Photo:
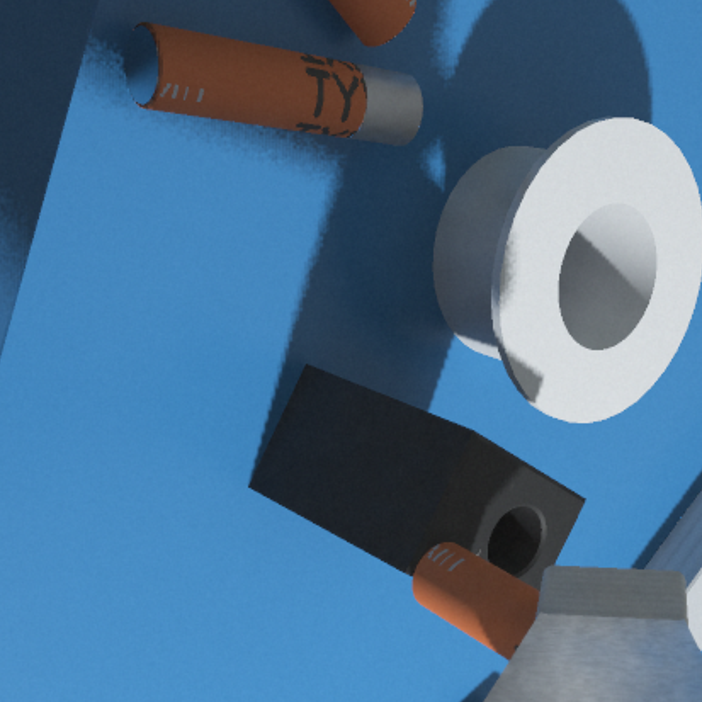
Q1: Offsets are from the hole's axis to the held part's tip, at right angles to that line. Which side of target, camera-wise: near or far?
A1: Near.
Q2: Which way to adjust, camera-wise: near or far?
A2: Far.
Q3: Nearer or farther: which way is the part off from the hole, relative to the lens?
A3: Nearer
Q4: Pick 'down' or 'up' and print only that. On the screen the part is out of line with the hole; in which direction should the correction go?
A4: up
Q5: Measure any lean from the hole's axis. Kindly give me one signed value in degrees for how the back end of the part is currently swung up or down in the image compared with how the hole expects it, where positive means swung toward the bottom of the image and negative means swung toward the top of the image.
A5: +2°
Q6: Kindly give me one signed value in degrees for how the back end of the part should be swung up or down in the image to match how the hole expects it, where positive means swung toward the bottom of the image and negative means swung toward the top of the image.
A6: -2°
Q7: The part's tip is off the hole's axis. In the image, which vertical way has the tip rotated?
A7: Up
